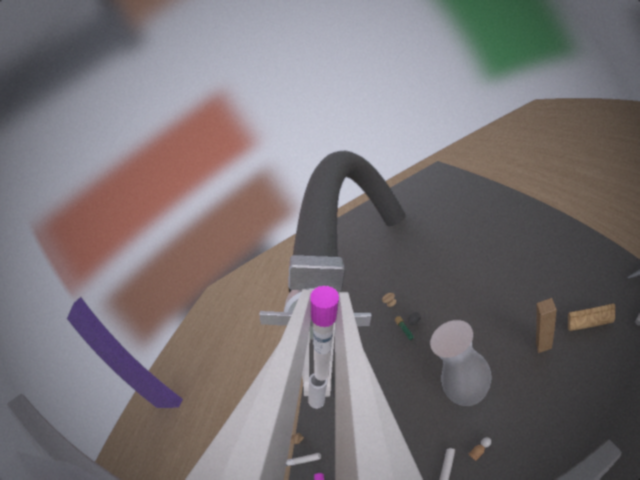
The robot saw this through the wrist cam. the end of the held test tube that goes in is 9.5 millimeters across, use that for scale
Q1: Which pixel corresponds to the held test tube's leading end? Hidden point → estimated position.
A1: (321, 374)
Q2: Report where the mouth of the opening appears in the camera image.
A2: (318, 380)
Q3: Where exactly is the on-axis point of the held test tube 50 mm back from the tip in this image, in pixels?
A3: (323, 339)
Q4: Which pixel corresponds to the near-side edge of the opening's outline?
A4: (317, 386)
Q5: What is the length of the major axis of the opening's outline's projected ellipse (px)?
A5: 15 px
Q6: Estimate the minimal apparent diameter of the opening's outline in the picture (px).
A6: 13 px
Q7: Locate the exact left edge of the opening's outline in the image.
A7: (310, 379)
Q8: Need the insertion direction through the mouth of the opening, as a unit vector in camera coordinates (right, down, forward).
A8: [-0.04, 0.86, 0.50]
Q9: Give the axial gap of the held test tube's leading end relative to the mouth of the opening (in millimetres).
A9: 8 mm
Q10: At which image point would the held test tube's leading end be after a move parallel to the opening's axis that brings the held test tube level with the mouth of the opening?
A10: (321, 379)
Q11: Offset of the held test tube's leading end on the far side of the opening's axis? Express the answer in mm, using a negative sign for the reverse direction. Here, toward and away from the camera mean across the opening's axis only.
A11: 0
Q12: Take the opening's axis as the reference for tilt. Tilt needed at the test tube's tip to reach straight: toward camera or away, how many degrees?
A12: Toward, 7.1°
